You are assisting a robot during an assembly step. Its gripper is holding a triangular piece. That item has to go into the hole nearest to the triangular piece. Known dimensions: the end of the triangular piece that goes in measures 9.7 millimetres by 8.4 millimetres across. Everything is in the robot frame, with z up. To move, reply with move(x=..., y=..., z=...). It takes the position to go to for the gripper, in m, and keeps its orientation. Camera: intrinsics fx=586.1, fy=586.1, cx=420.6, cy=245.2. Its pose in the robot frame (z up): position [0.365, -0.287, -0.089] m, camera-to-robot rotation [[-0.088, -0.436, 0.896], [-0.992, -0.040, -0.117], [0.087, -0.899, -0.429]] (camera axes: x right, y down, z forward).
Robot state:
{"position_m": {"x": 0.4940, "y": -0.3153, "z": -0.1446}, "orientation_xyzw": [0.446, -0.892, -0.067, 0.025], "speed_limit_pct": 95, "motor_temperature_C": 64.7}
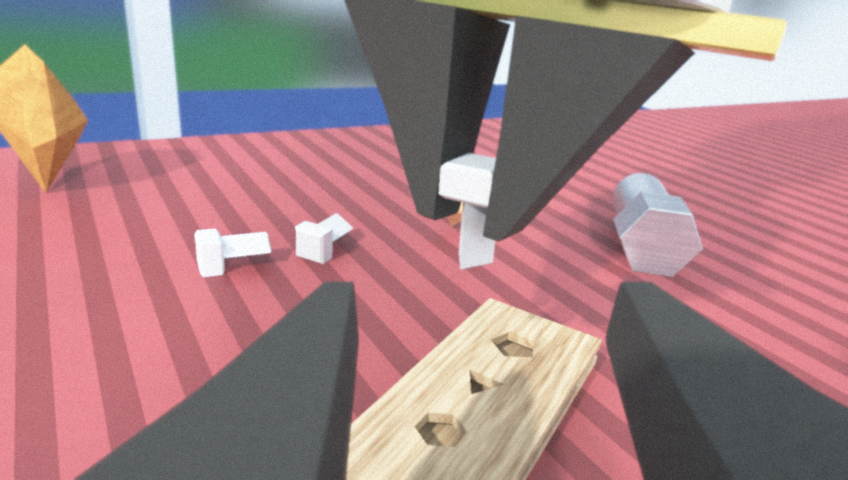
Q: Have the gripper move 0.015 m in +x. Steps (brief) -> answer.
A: Now at {"x": 0.4940, "y": -0.3153, "z": -0.1446}
Move by {"x": 0.0150, "y": 0.0000, "z": 0.0000}
x: 0.4940 + 0.0150 = 0.5090
y: -0.3153 + 0.0000 = -0.3153
z: -0.1446 + 0.0000 = -0.1446
Answer: move(x=0.5090, y=-0.3153, z=-0.1446)
